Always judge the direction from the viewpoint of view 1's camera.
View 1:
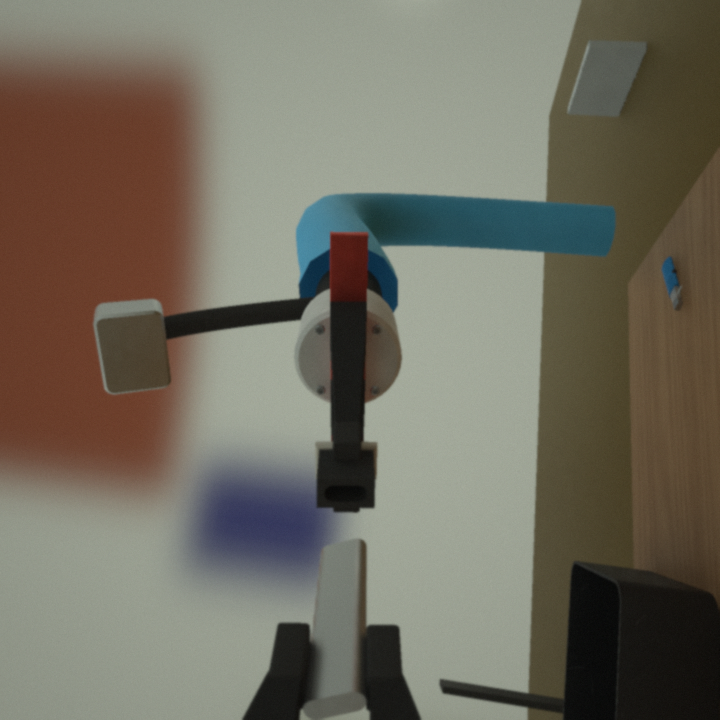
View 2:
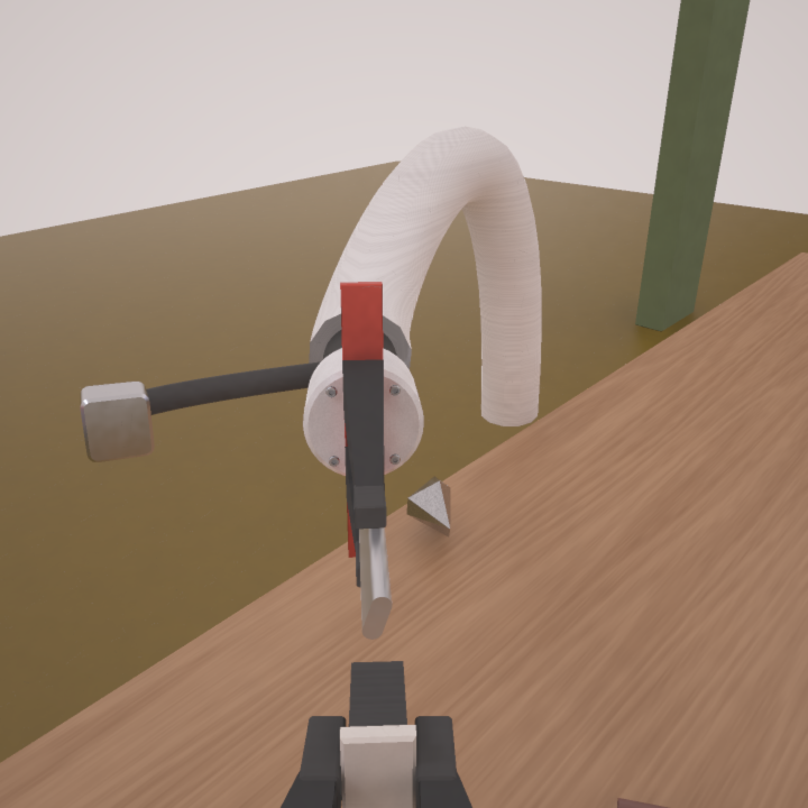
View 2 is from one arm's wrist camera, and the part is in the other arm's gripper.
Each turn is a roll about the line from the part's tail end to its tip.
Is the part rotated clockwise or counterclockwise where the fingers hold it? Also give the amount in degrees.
17.8 deg counterclockwise
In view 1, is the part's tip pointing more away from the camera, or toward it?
Away
